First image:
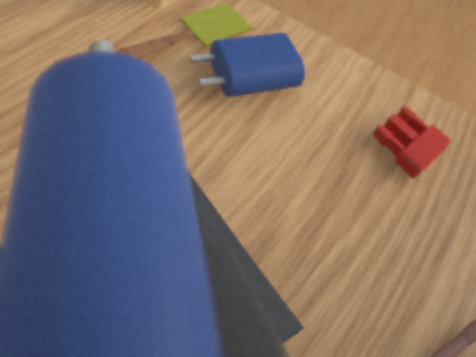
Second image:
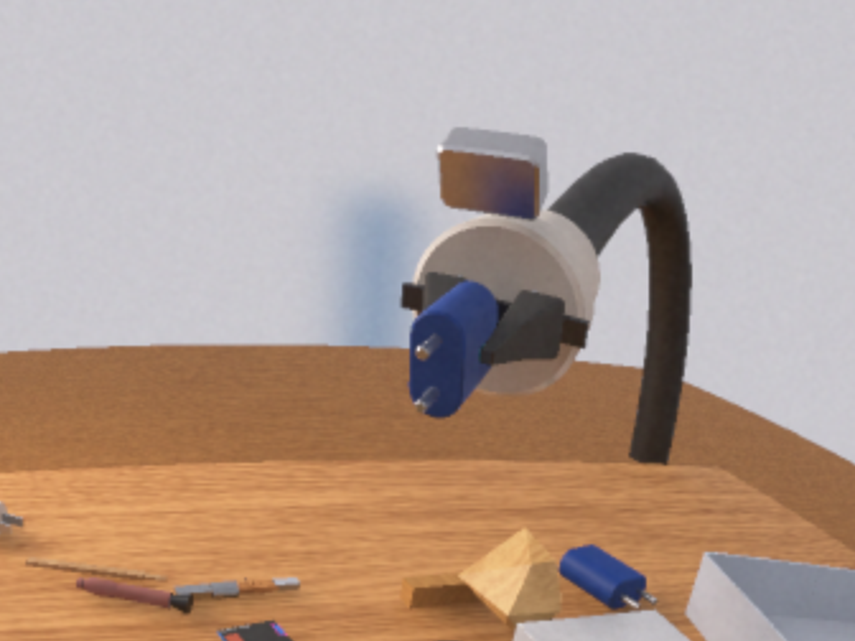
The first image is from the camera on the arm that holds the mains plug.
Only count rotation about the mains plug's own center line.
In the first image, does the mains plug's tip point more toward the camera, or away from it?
away
